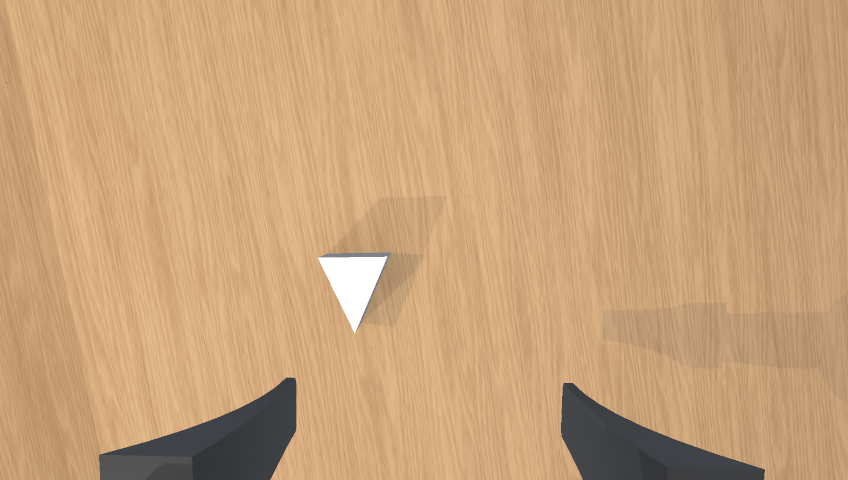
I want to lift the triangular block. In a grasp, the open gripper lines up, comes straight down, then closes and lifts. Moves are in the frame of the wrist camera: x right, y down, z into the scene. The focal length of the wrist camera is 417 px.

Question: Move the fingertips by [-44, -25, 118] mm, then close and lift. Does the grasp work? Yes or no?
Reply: No

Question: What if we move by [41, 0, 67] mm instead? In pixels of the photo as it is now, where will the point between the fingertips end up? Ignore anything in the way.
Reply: [514, 349]

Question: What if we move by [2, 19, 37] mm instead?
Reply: [433, 417]

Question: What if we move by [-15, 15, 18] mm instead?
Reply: [384, 427]

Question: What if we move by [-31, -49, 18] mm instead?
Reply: [339, 249]
